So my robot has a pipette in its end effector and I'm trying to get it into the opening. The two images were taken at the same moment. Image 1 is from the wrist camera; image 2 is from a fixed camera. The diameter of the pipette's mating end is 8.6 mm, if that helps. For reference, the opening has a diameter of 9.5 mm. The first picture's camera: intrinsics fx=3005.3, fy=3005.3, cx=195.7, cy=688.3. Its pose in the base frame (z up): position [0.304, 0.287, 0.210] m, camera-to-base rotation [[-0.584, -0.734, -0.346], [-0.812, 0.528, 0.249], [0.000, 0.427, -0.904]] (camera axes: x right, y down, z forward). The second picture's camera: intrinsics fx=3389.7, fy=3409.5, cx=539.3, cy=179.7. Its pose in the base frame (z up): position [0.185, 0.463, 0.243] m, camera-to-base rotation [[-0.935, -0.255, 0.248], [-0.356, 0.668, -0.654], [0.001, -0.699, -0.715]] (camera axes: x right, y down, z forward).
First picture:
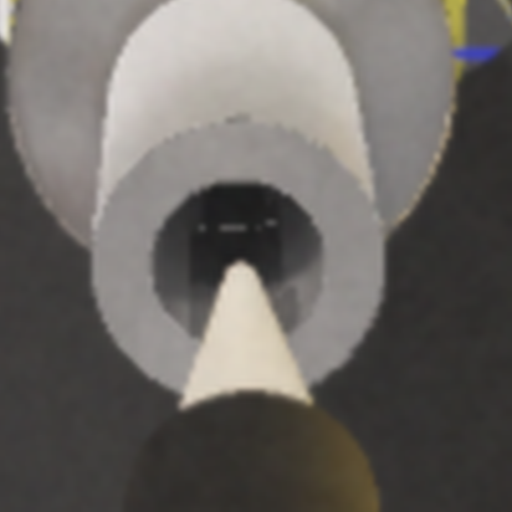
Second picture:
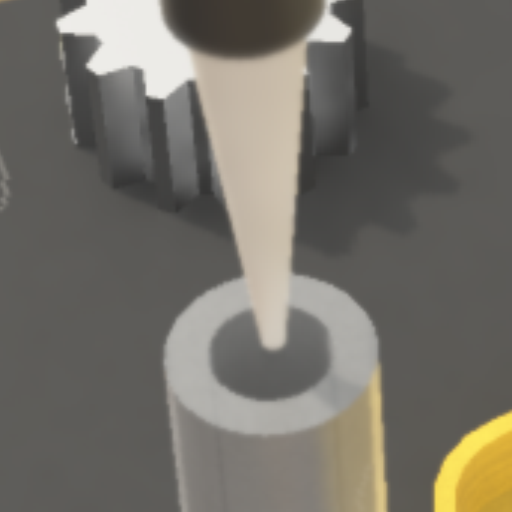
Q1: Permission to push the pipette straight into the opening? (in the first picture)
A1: Yes. It's lined up and straight, so slide it straight in.
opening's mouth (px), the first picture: (238, 265)
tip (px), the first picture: (241, 279)
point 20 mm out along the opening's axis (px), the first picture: (243, 390)
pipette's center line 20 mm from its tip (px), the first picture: (245, 404)
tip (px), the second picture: (273, 340)
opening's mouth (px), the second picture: (271, 352)
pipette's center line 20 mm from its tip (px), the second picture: (256, 147)
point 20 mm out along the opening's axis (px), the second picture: (255, 162)
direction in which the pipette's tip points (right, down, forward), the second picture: [0.00, 0.70, 0.71]
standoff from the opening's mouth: 1.5 mm
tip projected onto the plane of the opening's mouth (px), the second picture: (274, 354)
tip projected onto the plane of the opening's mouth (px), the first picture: (240, 270)
